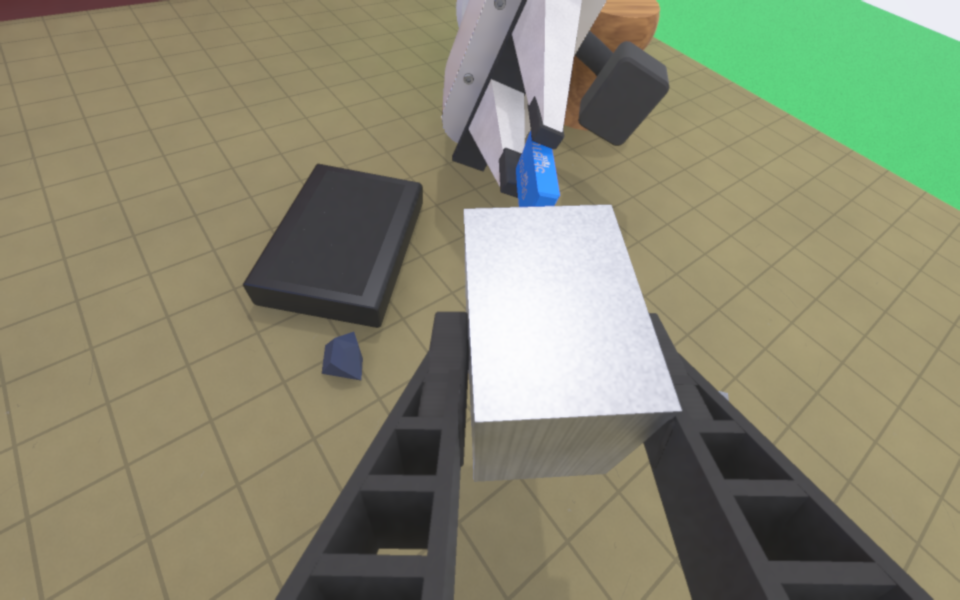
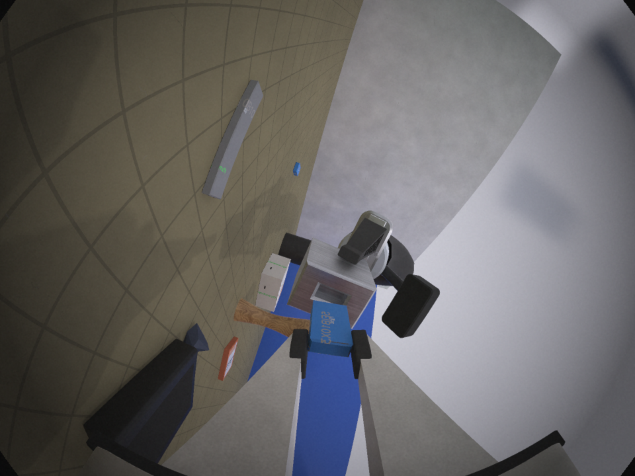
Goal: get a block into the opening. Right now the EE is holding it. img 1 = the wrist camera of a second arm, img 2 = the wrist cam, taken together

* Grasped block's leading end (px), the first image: (539, 214)
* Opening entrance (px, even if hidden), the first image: (529, 267)
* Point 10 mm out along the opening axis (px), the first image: (525, 241)
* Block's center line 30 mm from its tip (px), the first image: (532, 156)
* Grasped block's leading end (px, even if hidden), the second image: (328, 308)
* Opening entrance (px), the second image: (331, 297)
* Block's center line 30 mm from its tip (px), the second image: (329, 345)
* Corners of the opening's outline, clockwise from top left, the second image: (319, 285), (348, 297), (341, 308), (314, 297)
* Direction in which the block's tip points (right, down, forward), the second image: [0.02, -0.23, 0.97]
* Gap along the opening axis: 25 mm
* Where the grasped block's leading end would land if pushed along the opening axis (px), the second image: (329, 285)
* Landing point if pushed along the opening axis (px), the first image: (551, 276)

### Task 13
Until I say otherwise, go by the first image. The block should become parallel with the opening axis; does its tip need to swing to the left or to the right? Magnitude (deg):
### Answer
Right, 2.9 degrees

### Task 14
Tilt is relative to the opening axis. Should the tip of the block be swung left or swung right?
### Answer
It should be swung right.

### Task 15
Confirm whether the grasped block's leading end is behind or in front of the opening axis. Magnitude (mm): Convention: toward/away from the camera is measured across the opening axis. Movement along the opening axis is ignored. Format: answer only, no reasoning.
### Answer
Behind, 6 mm

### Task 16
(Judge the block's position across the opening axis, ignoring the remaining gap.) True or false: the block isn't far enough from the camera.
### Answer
False

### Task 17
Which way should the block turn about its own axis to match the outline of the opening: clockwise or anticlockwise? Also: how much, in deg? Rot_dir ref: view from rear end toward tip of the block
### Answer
Clockwise, 12.3 degrees

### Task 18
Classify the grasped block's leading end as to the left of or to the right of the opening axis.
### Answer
Right

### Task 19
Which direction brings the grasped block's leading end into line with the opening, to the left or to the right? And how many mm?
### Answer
Left, 6 mm

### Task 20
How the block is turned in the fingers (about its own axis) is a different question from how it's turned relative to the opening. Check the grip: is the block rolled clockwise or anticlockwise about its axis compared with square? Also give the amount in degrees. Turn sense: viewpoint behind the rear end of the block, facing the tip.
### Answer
Clockwise, 10.3 degrees
